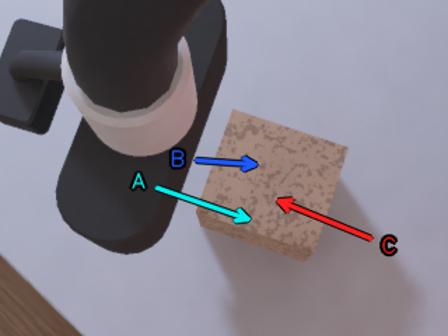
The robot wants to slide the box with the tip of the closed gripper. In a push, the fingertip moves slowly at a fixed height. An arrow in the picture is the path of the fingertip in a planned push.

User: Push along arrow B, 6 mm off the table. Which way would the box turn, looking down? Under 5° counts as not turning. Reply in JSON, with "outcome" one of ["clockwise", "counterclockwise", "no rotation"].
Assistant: {"outcome": "clockwise"}

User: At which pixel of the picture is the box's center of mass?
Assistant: (270, 189)

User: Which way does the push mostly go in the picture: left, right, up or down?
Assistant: right

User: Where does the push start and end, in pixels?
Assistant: From (196, 160) to (254, 164)
